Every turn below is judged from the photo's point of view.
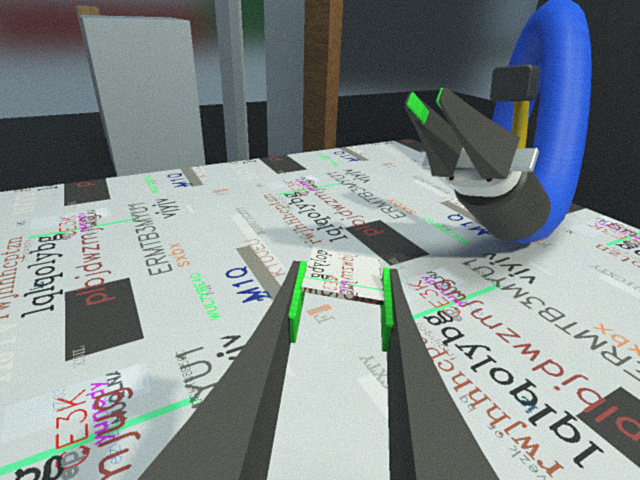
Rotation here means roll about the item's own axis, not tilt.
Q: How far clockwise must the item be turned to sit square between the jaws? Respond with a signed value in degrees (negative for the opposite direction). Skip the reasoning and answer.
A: -5
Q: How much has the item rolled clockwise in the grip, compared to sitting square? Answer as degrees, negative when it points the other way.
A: 5
